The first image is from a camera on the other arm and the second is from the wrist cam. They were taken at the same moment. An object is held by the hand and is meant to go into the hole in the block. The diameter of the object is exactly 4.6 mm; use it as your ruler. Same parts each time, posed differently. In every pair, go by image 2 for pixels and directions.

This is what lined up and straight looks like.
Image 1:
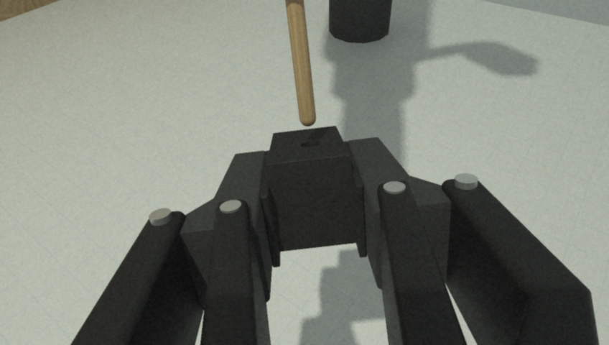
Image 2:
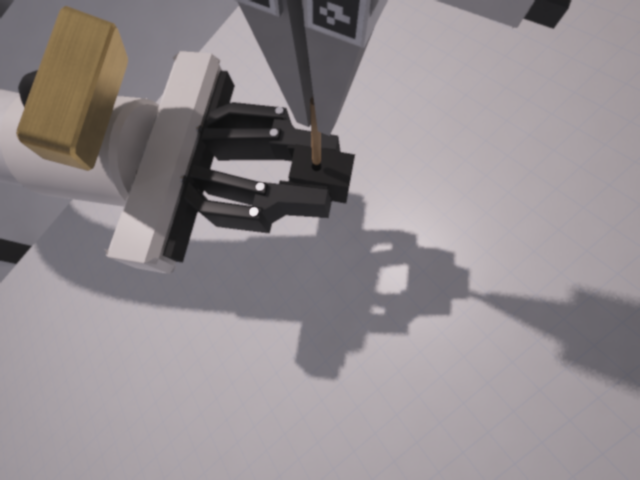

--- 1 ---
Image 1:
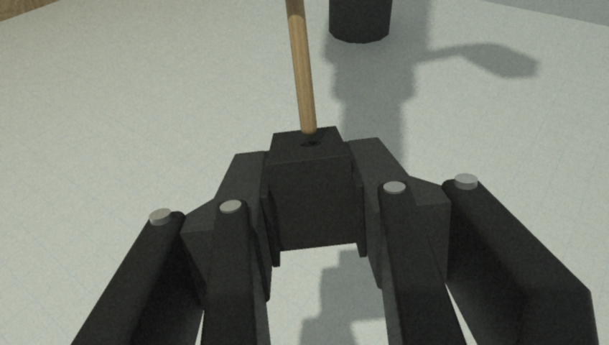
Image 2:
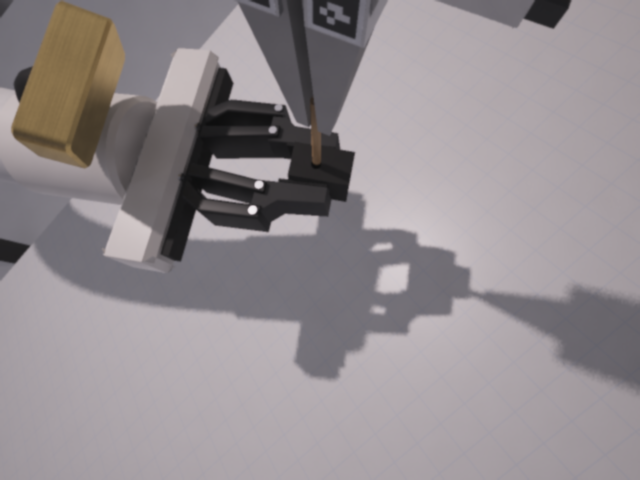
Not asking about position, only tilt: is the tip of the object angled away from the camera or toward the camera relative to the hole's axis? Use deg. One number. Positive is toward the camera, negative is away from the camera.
0.0
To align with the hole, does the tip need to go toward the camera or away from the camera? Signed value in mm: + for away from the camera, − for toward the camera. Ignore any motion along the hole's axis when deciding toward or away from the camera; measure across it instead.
0.1
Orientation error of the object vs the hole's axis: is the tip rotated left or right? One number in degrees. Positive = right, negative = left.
0.1
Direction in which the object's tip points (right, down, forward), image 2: [0.00, 0.27, 0.96]

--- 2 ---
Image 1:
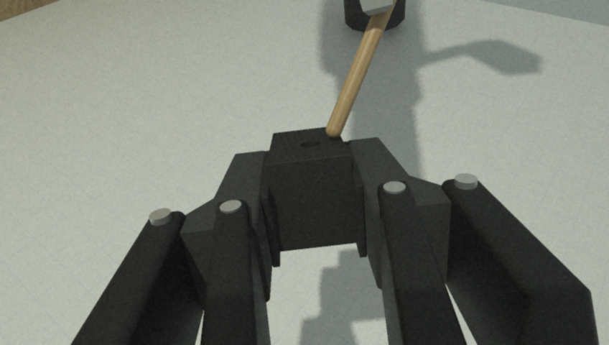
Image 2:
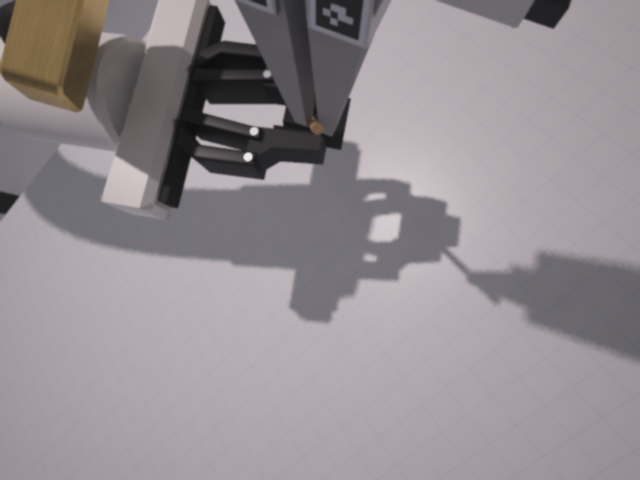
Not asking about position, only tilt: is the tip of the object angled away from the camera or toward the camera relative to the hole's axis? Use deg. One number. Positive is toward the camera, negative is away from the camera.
-30.4
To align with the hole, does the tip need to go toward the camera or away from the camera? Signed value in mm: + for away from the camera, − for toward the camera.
5.5
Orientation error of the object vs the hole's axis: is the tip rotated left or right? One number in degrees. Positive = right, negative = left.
-3.9
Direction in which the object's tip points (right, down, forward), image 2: [-0.09, -0.37, 0.92]

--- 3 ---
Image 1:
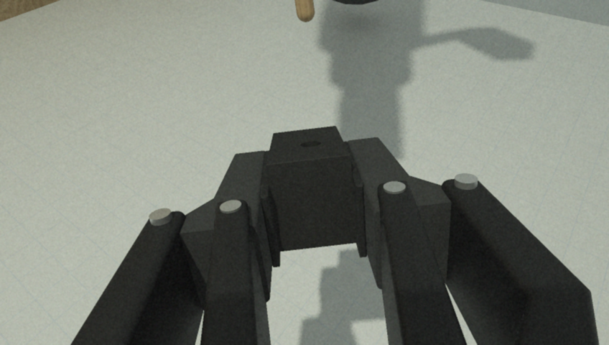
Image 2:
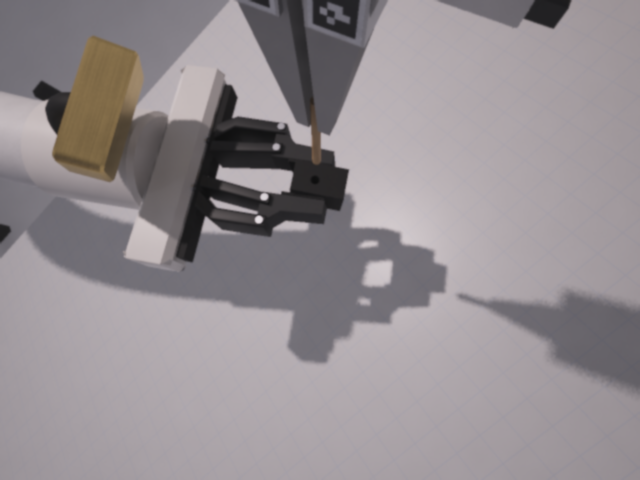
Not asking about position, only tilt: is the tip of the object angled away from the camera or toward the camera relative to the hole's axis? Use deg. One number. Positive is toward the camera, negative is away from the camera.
2.6
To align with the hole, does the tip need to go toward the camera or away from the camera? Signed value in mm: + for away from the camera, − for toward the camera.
2.5
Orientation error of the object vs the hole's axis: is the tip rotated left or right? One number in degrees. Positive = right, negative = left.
2.9
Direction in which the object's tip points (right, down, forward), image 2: [0.00, 0.27, 0.96]

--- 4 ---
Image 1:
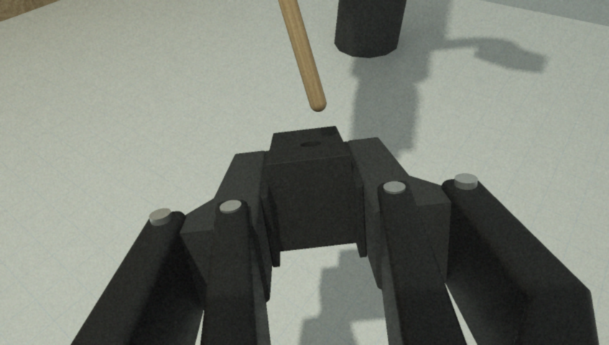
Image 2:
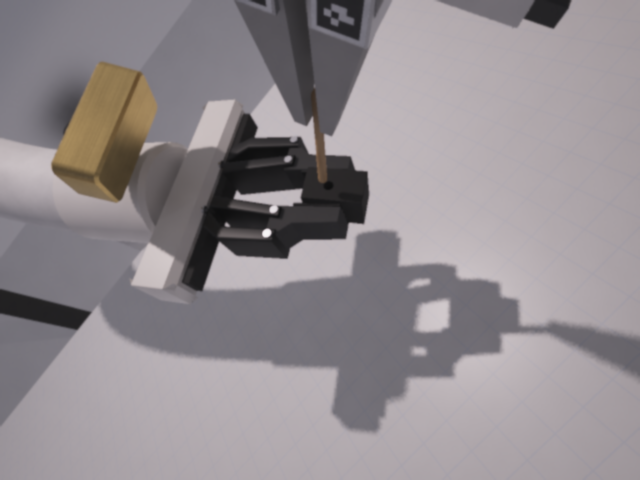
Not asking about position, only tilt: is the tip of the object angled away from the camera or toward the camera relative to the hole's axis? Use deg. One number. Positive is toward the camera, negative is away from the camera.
8.4
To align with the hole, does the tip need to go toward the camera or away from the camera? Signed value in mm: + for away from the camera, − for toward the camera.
2.8
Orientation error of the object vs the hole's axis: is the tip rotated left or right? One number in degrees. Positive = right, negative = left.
-7.3
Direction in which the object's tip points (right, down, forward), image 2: [0.06, 0.58, 0.81]

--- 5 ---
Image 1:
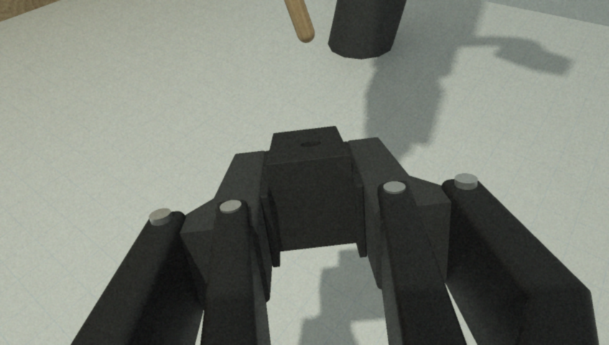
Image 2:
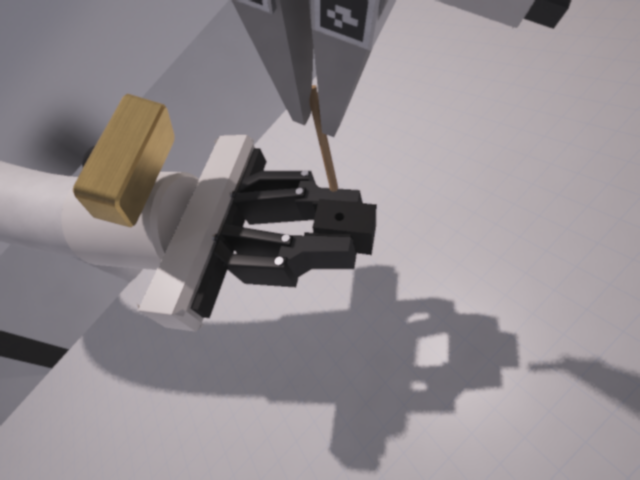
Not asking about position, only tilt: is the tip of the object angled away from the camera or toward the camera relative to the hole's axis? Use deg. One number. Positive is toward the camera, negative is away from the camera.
16.6
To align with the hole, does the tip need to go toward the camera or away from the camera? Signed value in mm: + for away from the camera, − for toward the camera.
2.3
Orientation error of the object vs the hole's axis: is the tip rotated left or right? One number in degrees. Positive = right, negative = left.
5.0
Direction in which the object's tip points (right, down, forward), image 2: [0.21, 0.73, 0.65]
